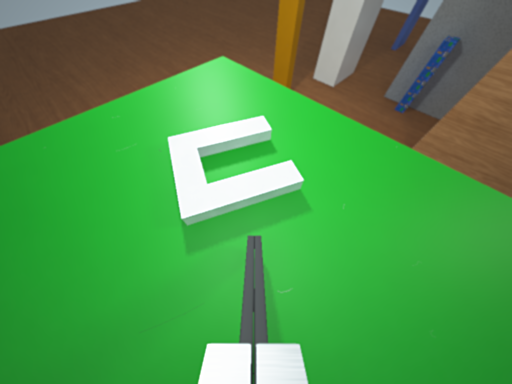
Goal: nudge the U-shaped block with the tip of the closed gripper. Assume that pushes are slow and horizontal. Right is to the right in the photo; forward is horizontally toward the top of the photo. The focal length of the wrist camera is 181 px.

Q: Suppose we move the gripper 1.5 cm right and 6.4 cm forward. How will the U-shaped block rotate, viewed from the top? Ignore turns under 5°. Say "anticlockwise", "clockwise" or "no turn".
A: anticlockwise

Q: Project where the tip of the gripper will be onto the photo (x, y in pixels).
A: [269, 181]

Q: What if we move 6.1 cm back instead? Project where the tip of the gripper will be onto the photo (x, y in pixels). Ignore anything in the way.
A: [253, 337]

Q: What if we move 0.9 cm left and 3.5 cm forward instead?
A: [244, 206]
